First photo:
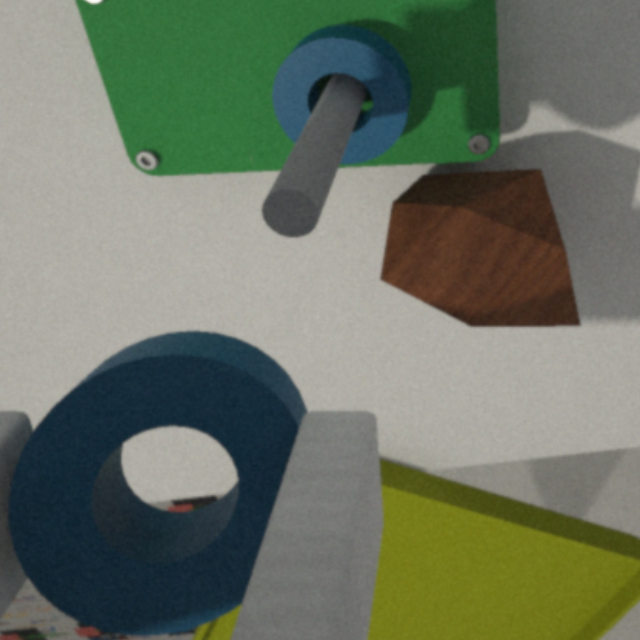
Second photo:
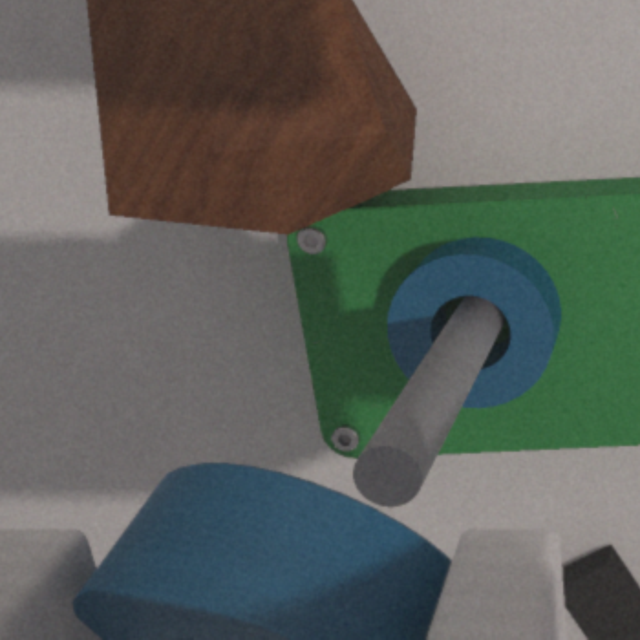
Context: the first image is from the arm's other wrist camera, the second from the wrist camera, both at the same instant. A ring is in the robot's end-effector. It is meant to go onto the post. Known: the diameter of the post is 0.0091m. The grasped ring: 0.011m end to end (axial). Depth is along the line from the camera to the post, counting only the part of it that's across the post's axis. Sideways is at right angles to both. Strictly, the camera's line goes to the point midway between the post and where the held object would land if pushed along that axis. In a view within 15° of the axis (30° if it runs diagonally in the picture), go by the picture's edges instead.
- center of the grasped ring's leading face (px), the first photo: [186, 452]
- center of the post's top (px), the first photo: [290, 214]
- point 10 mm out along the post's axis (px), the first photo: [273, 250]
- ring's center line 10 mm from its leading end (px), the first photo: [168, 491]
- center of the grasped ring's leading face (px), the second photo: [322, 556]
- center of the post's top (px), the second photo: [387, 476]
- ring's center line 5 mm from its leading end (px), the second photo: [292, 611]
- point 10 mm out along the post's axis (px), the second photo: [360, 523]
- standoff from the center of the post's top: 34.0 mm
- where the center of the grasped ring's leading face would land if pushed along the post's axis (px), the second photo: [428, 382]
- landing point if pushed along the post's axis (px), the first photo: [262, 281]
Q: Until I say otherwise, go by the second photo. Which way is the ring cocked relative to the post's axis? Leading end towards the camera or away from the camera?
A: towards
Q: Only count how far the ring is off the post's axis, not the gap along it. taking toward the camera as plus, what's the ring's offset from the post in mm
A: +15.1 mm
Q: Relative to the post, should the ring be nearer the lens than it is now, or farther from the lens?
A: Farther
